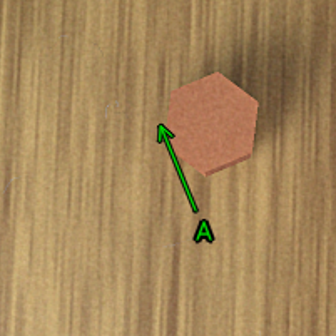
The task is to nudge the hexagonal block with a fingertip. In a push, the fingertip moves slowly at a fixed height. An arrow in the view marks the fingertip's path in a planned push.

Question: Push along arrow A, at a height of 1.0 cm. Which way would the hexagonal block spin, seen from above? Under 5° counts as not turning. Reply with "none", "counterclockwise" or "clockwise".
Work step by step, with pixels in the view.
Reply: The push goes from (195, 210) to (160, 126).
In the view, it goes mostly up.
The center of mass is at (211, 125).
The push's line passes left of the center of mass.
Pushing up, left of the center of mass, turns it clockwise.
Answer: clockwise
